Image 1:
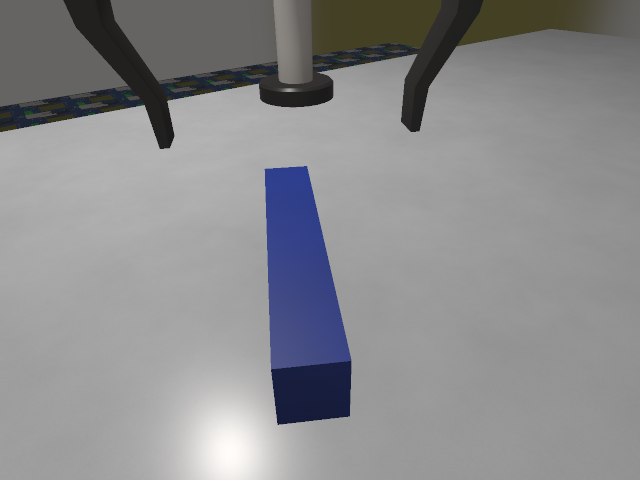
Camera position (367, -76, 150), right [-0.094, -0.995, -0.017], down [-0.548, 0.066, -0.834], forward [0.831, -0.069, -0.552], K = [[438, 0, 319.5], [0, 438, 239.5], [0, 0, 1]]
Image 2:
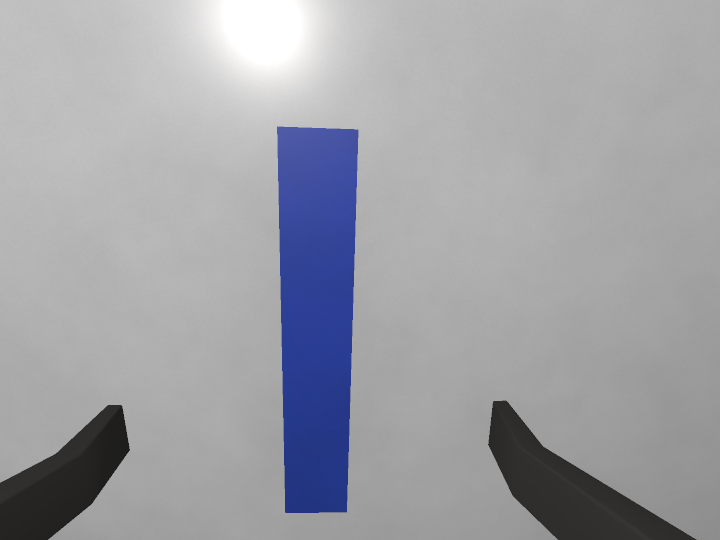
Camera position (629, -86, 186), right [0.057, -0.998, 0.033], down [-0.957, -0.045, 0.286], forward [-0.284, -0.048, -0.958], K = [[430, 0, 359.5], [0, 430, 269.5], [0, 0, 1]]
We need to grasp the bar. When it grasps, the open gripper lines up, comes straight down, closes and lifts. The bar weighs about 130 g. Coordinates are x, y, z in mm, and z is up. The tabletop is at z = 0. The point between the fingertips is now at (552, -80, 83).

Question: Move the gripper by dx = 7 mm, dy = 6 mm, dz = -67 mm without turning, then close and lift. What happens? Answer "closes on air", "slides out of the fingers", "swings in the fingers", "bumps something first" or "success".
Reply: success

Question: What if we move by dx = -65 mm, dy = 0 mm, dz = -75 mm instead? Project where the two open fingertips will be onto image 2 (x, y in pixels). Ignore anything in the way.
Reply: (214, 443) and (422, 440)

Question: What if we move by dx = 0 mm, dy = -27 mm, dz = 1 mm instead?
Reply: (224, 434) and (586, 429)

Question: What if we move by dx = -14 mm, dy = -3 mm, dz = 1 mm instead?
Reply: (138, 472) and (493, 466)

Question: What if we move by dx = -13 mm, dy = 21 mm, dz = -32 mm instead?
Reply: (113, 400) and (399, 397)
